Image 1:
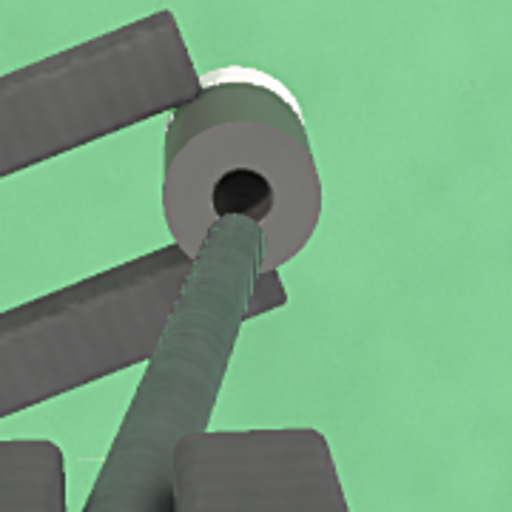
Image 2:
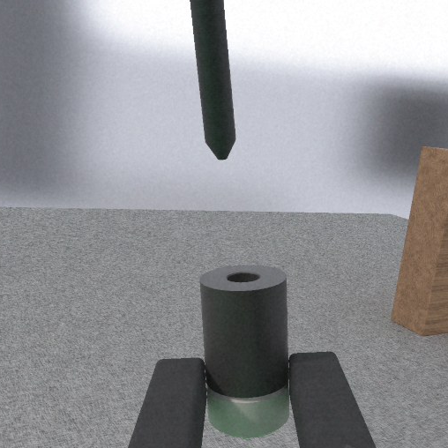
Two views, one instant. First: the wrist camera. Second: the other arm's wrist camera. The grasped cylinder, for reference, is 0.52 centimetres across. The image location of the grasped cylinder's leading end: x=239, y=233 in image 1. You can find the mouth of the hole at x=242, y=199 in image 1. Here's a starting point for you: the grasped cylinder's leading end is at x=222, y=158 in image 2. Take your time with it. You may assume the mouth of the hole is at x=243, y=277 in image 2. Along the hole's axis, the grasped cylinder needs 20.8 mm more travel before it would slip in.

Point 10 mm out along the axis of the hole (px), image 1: x=245, y=227
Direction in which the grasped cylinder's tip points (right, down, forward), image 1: [0.14, -0.24, 0.96]
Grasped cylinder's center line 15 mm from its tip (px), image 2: x=213, y=65
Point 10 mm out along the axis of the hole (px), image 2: x=240, y=221
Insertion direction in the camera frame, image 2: [0.03, 0.96, 0.26]
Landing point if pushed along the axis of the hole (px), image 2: x=228, y=277
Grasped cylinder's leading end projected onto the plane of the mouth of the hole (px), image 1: x=232, y=173
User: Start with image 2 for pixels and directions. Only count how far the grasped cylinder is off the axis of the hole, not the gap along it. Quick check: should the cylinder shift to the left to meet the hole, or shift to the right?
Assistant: It should shift to the right.
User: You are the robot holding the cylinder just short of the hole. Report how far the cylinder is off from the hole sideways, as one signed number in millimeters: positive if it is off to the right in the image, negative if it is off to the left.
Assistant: -3 mm
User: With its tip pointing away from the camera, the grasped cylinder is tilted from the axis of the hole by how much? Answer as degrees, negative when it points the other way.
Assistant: 7.4
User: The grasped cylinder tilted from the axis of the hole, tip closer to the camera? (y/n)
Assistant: No
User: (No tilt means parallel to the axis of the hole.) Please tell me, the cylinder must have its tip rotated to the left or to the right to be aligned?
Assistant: To the left.
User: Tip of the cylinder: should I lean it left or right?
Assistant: Left.
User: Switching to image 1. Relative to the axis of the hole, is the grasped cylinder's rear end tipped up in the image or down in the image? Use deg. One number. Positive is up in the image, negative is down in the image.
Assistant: -0.3
